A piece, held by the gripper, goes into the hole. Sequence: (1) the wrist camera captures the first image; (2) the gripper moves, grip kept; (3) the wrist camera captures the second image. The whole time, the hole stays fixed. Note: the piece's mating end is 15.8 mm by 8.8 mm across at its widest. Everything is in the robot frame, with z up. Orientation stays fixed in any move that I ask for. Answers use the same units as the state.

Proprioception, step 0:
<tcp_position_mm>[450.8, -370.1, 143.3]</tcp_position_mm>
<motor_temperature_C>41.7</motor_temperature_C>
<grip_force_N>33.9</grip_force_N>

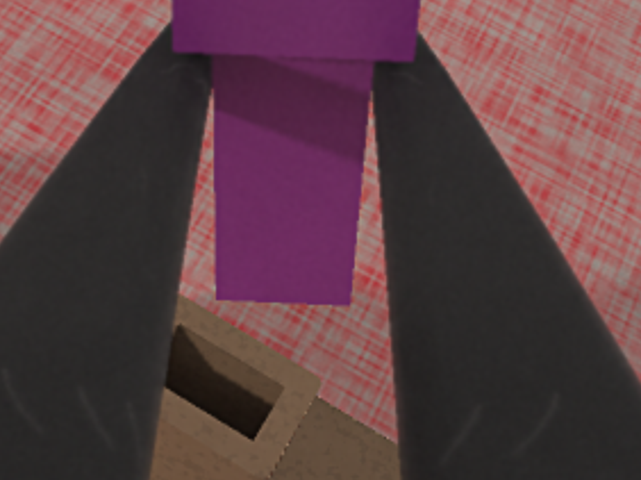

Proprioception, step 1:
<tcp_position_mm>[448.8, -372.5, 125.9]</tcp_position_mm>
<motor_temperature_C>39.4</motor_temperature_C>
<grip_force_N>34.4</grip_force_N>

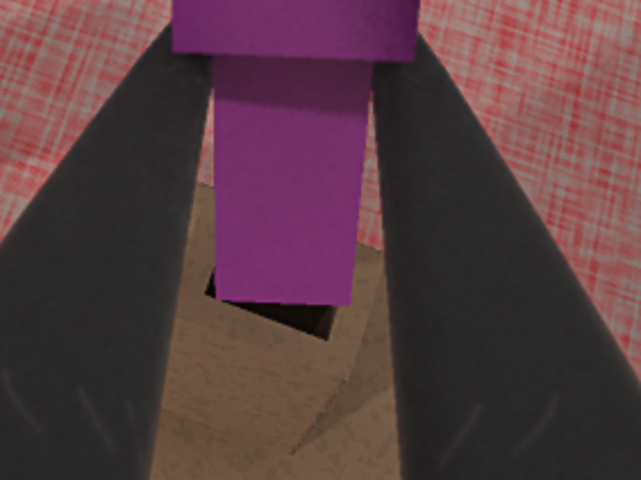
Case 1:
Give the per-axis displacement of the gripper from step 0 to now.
[-2.0, -2.4, -17.4]
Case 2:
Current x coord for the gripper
448.8
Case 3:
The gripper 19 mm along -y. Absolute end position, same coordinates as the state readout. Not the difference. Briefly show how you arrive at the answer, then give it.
Now at [448.8, -372.5, 125.9]
Move by [0.0, -19.0, 0.0]
x: 448.8 + 0.0 = 448.8
y: -372.5 - 19.0 = -391.5
z: 125.9 + 0.0 = 125.9
=> [448.8, -391.5, 125.9]
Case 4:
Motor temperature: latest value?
39.4 C
